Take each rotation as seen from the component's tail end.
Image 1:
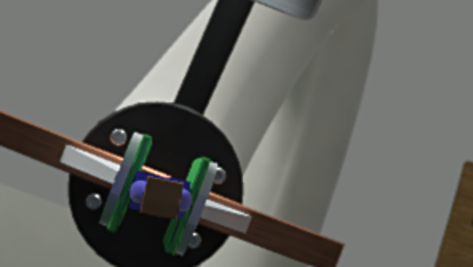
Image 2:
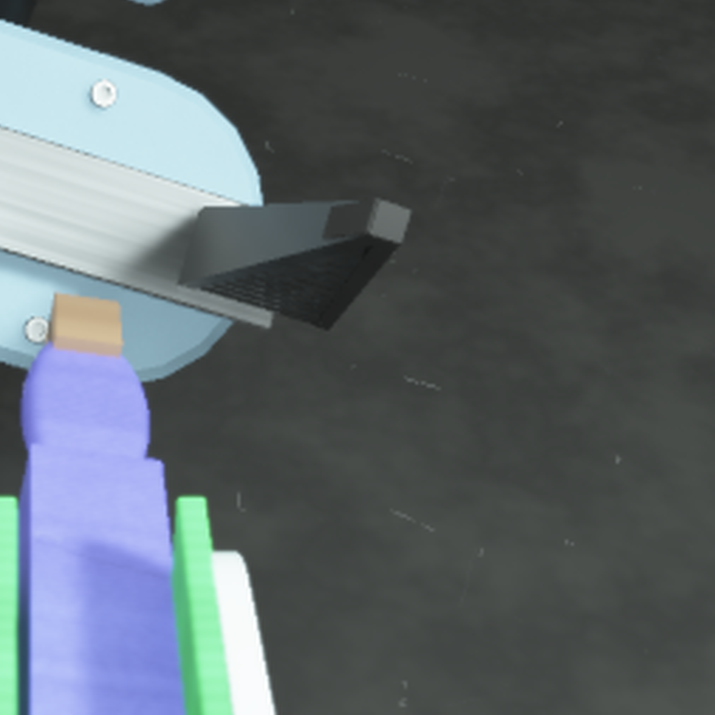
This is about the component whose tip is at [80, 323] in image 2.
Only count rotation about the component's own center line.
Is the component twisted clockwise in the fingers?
yes
